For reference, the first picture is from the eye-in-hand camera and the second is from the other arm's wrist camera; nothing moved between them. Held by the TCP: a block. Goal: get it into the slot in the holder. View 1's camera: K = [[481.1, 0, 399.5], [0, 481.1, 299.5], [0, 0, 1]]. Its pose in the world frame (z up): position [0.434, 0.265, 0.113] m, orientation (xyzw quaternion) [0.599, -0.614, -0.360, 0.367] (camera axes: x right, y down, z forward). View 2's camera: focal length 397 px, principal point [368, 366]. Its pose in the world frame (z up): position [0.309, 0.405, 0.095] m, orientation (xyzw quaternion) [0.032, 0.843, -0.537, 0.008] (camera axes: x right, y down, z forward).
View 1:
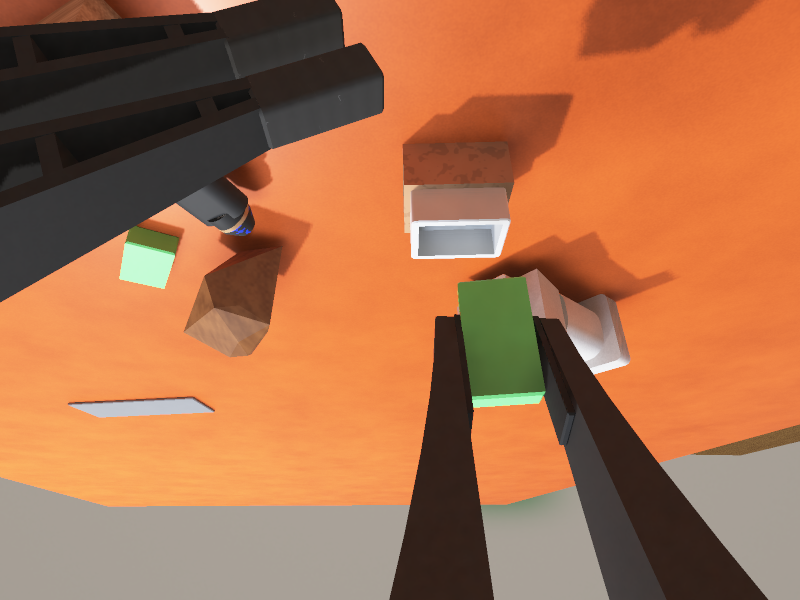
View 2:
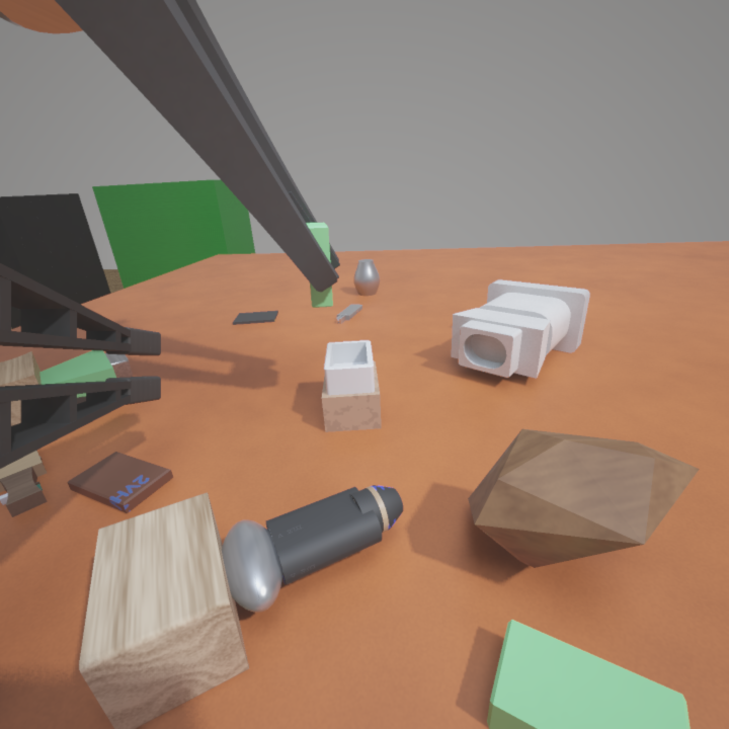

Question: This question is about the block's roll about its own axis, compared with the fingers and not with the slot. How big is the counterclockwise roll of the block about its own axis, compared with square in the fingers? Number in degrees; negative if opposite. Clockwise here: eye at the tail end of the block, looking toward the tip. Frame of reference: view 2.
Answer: +6
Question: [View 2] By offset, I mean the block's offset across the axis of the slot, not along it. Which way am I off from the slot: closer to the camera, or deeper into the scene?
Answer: Deeper into the scene.
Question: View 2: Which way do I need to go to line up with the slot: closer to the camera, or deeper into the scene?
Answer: Closer to the camera.
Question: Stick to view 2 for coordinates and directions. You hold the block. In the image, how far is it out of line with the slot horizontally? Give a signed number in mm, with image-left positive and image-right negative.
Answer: +9.6 mm
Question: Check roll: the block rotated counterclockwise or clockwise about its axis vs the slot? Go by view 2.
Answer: Counterclockwise
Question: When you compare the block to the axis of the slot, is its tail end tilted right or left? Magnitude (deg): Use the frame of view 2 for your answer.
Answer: 1 degree right
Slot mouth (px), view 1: [458, 240]
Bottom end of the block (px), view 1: [490, 285]
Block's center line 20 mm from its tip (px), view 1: [500, 357]
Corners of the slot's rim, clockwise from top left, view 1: [419, 226], [503, 224], [494, 254], [417, 256]
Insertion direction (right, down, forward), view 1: [-0.02, -0.88, 0.47]
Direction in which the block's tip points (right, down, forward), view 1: [-0.04, -0.89, 0.45]
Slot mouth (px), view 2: [348, 353]
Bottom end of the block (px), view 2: [321, 302]
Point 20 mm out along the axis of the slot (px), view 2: [345, 308]
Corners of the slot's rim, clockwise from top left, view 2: [331, 344], [365, 341], [368, 364], [329, 366]
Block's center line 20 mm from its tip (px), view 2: [317, 253]
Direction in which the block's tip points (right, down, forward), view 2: [0.02, 0.91, 0.41]
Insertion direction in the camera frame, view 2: [0.05, 0.91, 0.42]
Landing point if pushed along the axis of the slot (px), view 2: [326, 349]
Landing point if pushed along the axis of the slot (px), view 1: [481, 220]
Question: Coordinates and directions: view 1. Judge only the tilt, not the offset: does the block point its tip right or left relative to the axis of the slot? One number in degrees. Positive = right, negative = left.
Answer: -1
